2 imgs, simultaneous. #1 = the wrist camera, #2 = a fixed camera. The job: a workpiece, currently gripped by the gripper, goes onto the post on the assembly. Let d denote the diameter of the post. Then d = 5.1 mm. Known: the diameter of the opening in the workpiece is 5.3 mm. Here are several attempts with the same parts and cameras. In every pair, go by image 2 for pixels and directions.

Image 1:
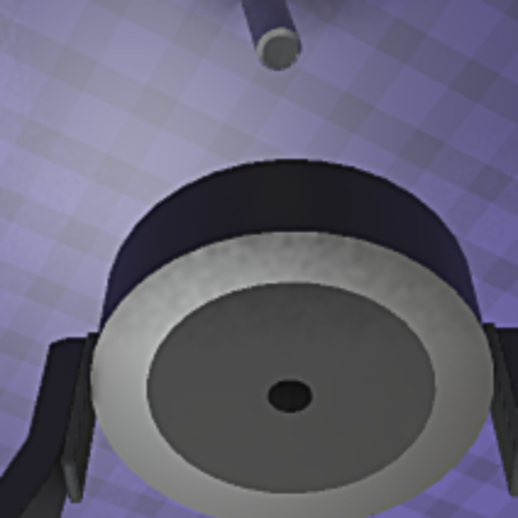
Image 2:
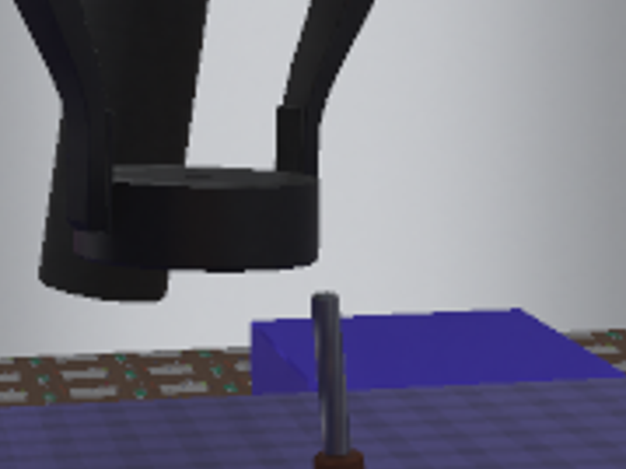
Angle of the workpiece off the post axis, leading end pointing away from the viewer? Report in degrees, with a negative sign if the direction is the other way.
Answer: -5
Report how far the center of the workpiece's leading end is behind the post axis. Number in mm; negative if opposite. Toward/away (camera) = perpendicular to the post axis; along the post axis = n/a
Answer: 26.2
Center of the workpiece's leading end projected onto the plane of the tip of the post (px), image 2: [197, 274]
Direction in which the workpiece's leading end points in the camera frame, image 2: [-0.03, 1.00, -0.01]

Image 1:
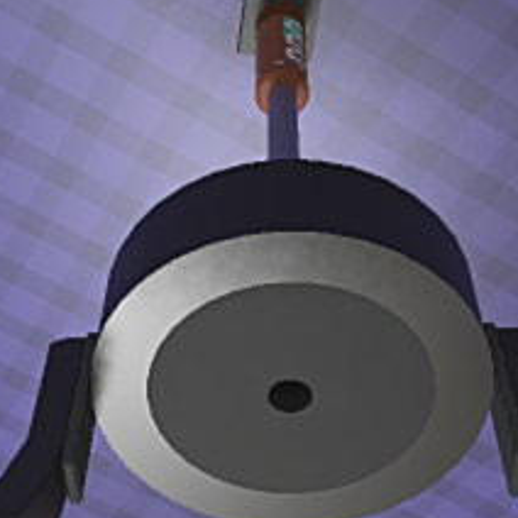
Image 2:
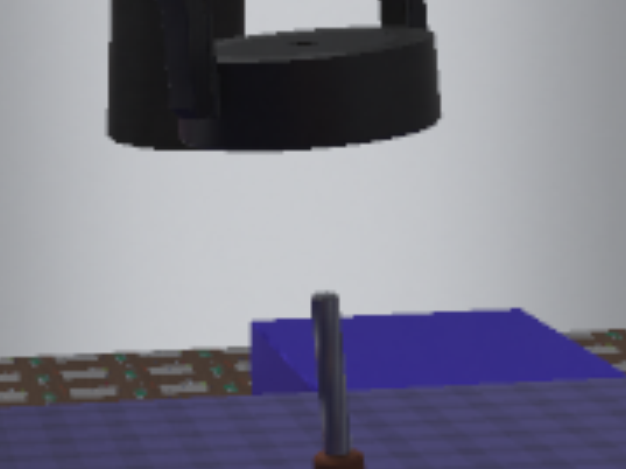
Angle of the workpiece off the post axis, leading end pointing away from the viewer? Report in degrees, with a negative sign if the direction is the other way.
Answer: 0
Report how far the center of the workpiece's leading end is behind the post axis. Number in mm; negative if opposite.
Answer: 0.0
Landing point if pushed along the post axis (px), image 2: [324, 293]
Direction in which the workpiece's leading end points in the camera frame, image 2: [0.09, 0.99, 0.07]
